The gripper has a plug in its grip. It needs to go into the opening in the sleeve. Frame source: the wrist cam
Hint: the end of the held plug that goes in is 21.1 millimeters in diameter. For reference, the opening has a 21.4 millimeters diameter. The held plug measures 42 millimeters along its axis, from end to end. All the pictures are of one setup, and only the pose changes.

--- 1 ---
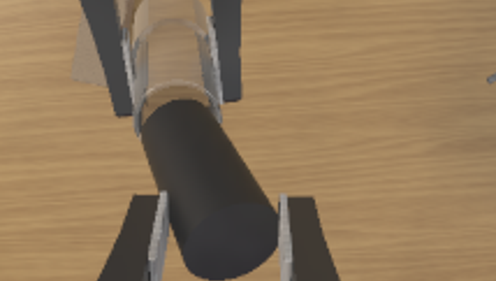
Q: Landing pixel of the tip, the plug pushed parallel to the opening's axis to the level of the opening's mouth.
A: [177, 112]
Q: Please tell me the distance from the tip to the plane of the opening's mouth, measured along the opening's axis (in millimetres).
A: 10.4

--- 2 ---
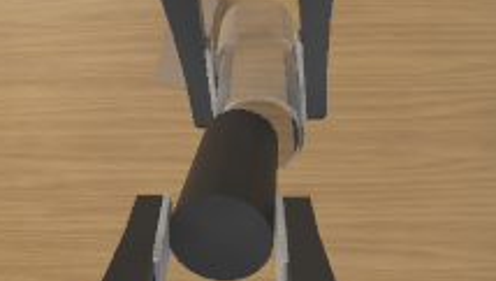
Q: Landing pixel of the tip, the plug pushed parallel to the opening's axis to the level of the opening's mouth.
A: [240, 141]
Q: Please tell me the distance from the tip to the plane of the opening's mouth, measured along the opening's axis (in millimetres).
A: 0.9

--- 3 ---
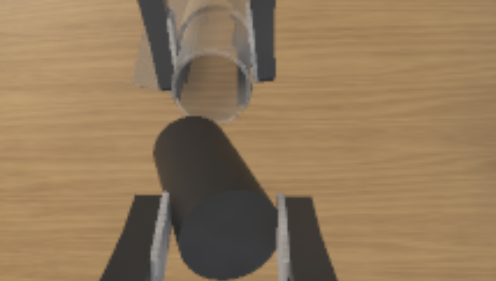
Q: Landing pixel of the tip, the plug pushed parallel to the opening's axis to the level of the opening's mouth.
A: [197, 103]
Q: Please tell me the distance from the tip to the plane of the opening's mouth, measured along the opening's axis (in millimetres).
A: 31.3
